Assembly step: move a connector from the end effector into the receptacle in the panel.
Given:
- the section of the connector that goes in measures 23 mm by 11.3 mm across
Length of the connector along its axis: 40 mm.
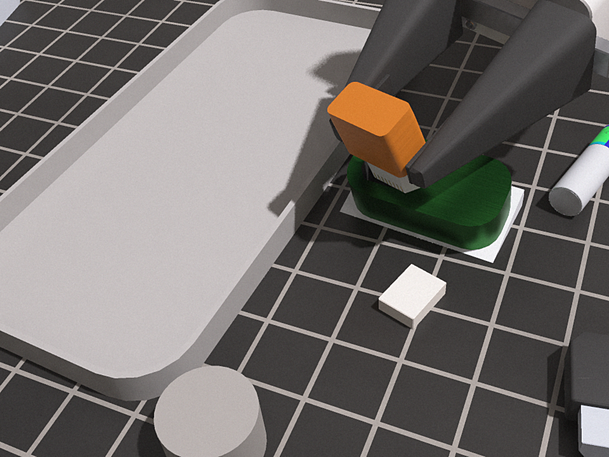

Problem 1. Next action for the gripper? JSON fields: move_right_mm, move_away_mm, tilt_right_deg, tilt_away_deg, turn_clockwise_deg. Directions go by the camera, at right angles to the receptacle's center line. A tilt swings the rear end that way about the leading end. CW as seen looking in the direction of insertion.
{"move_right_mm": -3.9, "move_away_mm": 5.0, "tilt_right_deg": 9, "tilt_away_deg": -6, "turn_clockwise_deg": -15}
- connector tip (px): (399,175)
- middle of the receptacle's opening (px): (388,173)
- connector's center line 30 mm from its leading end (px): (375,125)
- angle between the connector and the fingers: 91°
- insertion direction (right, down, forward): [0.21, 0.49, 0.85]
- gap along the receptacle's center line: 4.5 mm
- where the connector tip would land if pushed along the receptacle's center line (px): (400,181)
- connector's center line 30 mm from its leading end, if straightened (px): (390,128)
